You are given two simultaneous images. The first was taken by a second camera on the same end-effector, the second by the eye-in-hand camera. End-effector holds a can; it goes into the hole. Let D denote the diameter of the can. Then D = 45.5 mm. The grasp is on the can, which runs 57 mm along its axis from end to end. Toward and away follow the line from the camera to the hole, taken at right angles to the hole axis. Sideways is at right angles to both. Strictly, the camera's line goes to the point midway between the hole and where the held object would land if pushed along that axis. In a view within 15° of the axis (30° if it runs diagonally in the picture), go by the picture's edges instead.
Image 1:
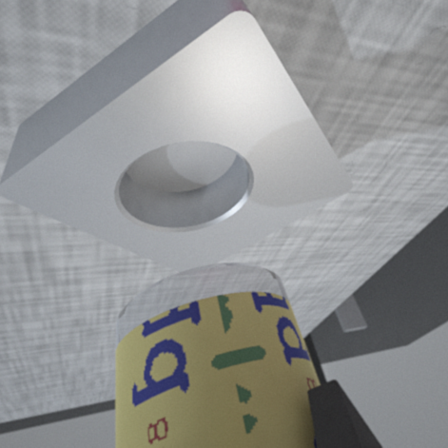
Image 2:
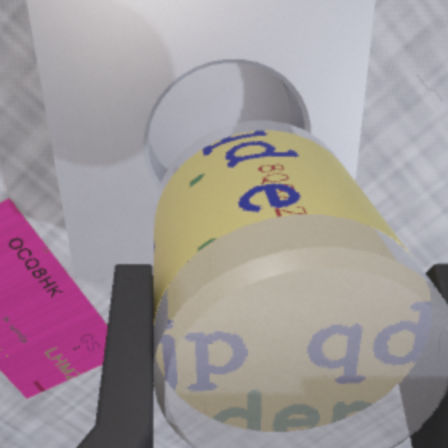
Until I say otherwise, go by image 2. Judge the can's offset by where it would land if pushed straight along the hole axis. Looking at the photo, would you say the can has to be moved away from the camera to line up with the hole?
No

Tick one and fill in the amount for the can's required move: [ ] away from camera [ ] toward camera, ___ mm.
Toward camera, 1 mm

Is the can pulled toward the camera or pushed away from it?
pushed
